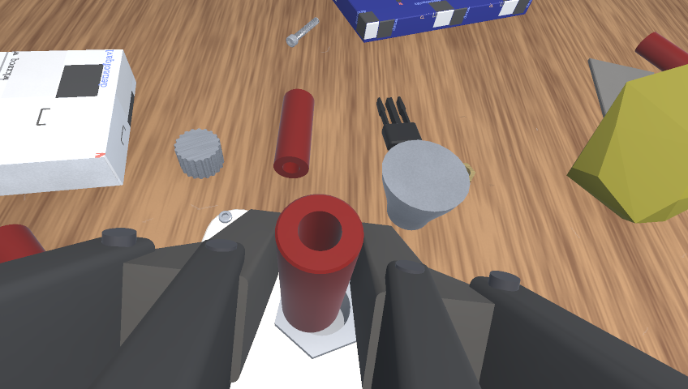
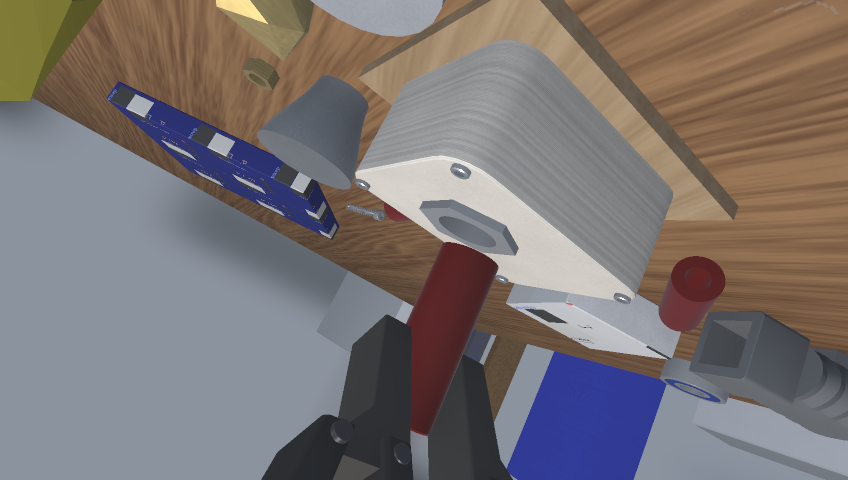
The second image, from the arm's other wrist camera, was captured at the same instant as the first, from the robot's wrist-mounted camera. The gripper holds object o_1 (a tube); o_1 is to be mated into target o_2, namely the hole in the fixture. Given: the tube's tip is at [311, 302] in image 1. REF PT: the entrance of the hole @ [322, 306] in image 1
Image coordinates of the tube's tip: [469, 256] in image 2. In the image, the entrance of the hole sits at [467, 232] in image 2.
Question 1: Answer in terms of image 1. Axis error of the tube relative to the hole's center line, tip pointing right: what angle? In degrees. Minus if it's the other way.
0
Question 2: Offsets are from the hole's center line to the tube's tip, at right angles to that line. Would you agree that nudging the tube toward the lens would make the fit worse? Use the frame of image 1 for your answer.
Yes
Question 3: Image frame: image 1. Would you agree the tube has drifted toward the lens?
Yes
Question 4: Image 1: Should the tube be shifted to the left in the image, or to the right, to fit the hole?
It should be shifted to the right.
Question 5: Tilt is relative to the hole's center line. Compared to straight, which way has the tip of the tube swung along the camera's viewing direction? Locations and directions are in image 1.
Away from the camera
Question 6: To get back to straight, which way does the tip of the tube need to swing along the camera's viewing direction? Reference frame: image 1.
Toward the camera
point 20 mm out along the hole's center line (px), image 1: [326, 284]
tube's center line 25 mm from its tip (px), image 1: [314, 275]
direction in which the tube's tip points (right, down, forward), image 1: [-0.11, 0.53, 0.84]
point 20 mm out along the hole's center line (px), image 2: [439, 289]
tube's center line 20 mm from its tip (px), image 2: [444, 316]
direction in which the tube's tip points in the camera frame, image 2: [0.41, -0.87, 0.26]
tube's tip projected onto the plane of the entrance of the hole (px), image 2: [478, 238]
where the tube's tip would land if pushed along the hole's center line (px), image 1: [310, 309]
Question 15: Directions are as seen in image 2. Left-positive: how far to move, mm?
4.0 mm
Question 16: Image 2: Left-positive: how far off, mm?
-4.0 mm
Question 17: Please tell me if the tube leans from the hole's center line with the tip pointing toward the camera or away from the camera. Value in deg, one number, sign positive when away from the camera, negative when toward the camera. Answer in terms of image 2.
2
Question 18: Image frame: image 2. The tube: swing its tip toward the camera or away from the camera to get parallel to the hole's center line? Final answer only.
toward
